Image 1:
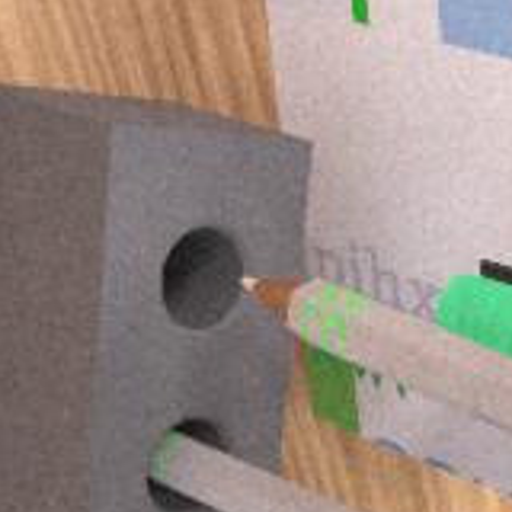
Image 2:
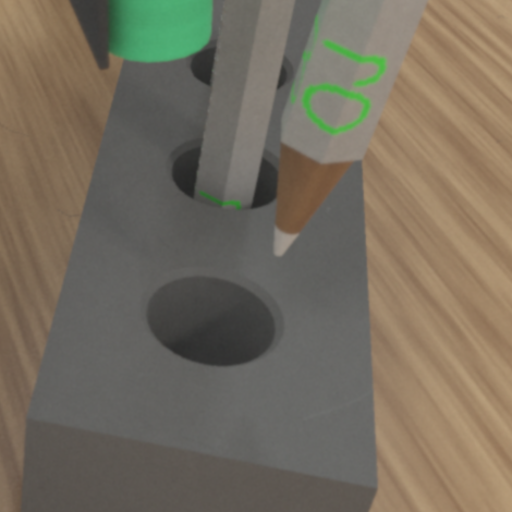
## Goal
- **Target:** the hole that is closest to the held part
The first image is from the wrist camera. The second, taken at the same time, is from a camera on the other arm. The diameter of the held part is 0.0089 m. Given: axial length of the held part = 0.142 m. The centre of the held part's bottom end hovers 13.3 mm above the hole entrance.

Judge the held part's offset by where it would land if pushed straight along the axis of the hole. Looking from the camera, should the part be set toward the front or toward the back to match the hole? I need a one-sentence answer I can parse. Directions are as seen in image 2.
It should be set toward the back.

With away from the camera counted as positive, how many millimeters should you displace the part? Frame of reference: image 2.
2.8 mm

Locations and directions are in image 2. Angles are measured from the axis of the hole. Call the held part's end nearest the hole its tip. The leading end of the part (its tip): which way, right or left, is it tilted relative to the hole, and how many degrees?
Left, 5°

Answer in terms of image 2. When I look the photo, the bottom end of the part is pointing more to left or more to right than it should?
left
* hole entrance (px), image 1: (206, 280)
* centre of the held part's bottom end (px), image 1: (243, 280)
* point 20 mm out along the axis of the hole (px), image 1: (303, 315)
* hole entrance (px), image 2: (211, 314)
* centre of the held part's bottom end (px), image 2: (277, 253)
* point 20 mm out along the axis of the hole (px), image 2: (238, 177)
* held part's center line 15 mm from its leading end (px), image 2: (321, 137)
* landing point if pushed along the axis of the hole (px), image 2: (256, 342)
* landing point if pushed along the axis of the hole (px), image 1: (179, 257)
